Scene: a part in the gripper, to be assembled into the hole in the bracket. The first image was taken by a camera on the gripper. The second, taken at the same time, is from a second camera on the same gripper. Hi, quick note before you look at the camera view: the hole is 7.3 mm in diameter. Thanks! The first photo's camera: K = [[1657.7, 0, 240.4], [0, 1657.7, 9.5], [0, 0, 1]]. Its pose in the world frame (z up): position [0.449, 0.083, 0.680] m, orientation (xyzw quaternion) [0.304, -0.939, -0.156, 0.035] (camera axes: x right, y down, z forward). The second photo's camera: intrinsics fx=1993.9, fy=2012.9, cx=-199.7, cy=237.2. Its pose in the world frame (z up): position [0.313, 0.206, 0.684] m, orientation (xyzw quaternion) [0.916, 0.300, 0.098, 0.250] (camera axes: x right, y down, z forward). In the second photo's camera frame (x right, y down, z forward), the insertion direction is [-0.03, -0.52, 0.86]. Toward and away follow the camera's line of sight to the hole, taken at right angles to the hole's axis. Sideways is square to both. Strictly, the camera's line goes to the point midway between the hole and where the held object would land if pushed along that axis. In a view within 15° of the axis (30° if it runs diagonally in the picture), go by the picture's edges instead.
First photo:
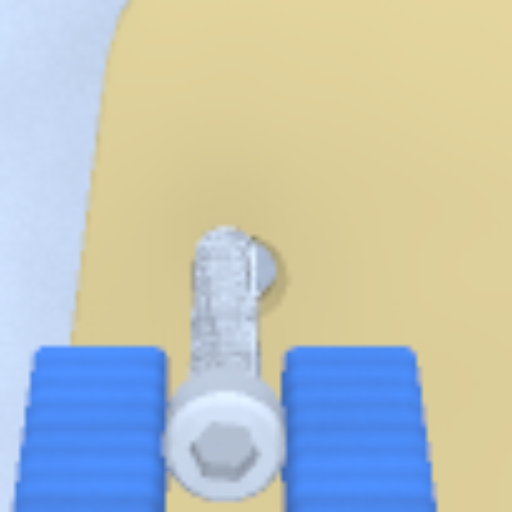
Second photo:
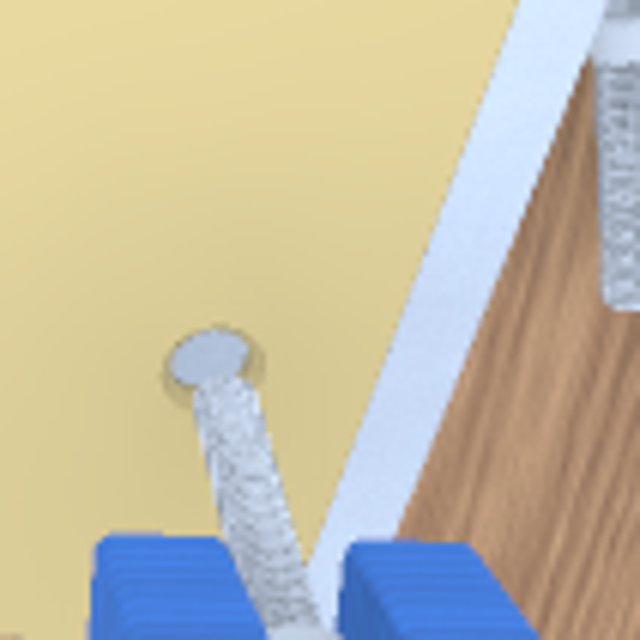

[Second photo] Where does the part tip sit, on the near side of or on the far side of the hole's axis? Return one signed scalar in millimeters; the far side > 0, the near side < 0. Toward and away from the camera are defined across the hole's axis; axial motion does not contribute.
+3.1
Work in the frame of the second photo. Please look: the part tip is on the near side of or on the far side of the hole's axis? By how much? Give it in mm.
Far side, 3.1 mm
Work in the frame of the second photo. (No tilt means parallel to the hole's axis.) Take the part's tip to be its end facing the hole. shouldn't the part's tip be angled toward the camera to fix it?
no
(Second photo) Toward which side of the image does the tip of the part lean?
Right
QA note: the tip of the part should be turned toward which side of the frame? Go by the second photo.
Left
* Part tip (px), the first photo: [225, 253]
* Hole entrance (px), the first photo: [238, 278]
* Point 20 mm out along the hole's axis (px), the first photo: [231, 387]
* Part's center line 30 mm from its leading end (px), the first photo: [224, 404]
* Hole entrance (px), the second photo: [213, 371]
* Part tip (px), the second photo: [224, 398]
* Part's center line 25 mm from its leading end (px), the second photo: [274, 594]
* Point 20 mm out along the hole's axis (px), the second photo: [263, 510]
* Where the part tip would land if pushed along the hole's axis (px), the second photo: [223, 396]
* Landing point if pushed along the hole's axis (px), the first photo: [225, 252]
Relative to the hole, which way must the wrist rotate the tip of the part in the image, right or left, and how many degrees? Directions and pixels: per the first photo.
Right, 2 degrees
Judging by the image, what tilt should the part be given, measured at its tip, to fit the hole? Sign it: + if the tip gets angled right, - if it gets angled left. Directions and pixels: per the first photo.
2°
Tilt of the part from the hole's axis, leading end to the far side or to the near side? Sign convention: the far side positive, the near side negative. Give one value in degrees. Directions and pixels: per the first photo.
+4
